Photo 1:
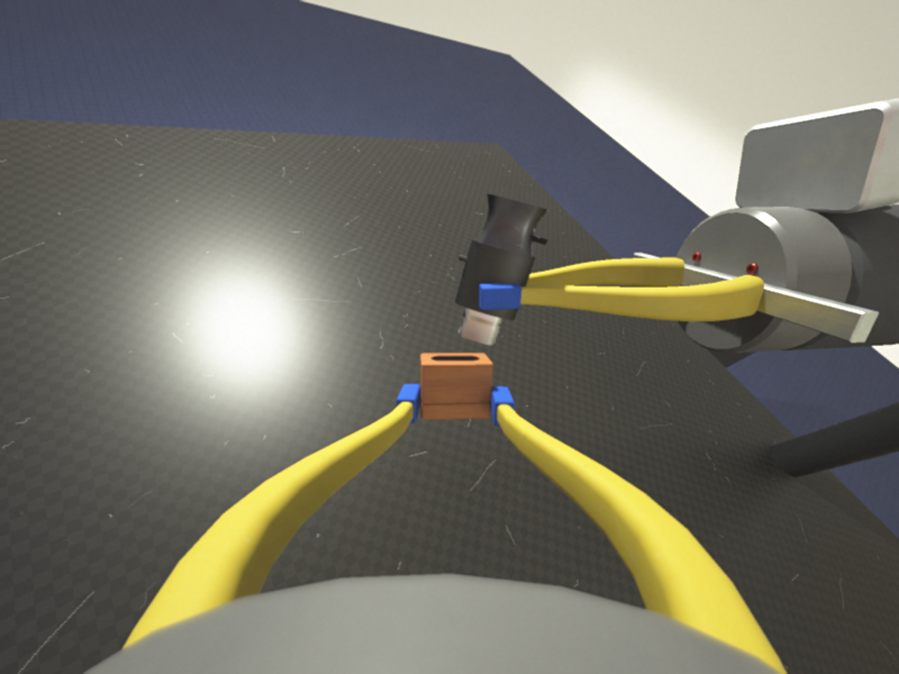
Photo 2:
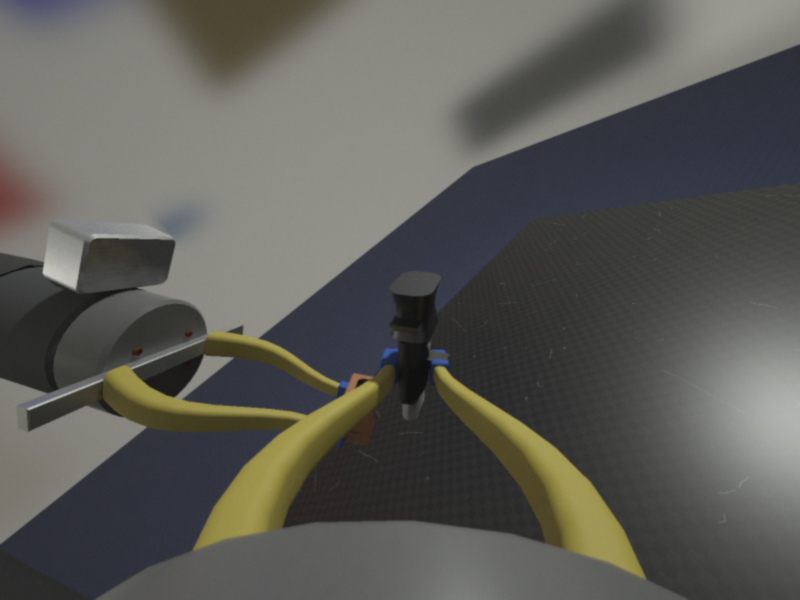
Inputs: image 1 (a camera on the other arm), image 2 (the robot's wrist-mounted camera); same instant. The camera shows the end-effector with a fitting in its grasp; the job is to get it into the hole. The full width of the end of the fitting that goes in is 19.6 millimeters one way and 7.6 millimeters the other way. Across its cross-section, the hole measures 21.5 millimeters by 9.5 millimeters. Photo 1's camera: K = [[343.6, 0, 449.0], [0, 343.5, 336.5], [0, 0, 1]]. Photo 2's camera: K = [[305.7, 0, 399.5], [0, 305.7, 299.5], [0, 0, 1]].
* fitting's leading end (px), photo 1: (475, 339)
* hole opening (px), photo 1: (455, 358)
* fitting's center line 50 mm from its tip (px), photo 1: (505, 242)
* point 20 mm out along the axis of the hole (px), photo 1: (456, 312)
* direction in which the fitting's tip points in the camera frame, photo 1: [-0.25, 0.91, 0.34]
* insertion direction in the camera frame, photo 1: [-0.02, 0.98, 0.21]
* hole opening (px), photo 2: (363, 387)
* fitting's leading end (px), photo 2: (413, 407)
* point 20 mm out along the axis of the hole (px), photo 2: (369, 354)
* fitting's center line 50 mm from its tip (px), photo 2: (415, 320)
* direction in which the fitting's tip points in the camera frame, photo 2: [0.00, 0.91, 0.41]
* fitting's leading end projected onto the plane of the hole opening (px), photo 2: (412, 411)
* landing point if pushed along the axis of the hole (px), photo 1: (475, 343)

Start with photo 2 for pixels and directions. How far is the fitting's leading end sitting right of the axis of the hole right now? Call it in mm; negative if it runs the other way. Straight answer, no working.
+28

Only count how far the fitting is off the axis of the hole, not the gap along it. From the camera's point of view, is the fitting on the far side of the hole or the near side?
The near side

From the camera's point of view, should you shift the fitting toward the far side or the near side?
The far side

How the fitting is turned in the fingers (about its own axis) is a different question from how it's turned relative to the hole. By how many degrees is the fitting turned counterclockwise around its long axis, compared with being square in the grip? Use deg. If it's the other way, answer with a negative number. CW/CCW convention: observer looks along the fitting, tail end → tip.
-15.5

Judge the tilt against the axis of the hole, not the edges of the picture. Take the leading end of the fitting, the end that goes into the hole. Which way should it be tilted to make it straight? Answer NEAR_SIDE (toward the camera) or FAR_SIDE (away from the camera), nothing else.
NEAR_SIDE

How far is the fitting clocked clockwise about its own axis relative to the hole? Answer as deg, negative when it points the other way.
+15.5

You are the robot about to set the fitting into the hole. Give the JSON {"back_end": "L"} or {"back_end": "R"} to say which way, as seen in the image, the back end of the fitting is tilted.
{"back_end": "L"}

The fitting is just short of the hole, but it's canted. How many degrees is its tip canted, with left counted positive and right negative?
-9.7°

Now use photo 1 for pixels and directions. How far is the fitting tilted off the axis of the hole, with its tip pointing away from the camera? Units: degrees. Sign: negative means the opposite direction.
+8.1

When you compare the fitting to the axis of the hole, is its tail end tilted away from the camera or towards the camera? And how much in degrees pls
towards, 8.1 deg

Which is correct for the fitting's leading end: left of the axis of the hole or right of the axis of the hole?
right

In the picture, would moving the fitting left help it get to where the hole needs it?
Yes
